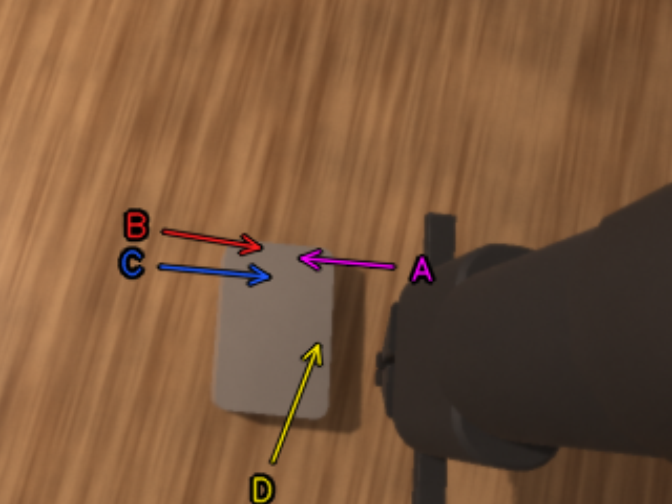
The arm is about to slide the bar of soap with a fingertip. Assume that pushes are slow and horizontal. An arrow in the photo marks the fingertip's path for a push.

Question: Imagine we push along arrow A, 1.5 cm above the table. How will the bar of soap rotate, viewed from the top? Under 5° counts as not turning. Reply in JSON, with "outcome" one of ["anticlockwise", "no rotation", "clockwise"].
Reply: {"outcome": "anticlockwise"}
